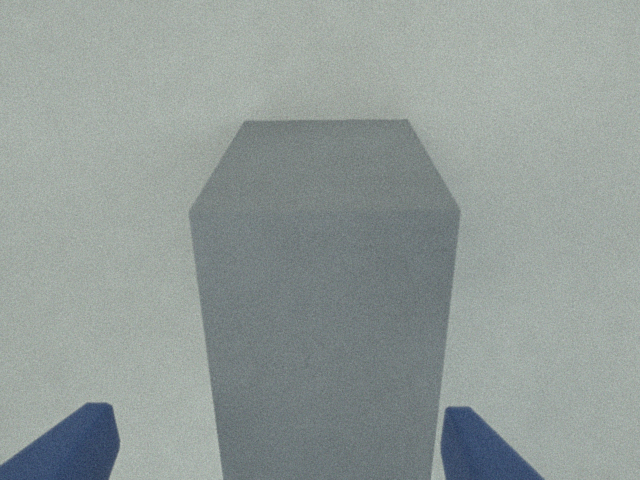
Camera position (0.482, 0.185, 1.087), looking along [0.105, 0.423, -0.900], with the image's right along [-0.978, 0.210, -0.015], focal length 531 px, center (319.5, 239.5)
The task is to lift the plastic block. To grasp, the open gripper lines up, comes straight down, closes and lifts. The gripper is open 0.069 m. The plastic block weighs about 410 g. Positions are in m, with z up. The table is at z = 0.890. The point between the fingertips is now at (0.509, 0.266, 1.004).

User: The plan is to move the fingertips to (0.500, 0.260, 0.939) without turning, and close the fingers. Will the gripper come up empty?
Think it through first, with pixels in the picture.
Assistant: Open fingertips: (212, 253) and (431, 254)
Their height above the table: 0.049 m
Way in: clear.
The fingers overlap it by 0.039 m from their tips.
Width at the pads: 0.061 m
Once gripped, the pads press on it head-on.
Weight: about 410 g
Center of mass: (326, 279), 0.012 m horizontally from the middle of where it's gripped
The pads can hold that.
Answer: No.
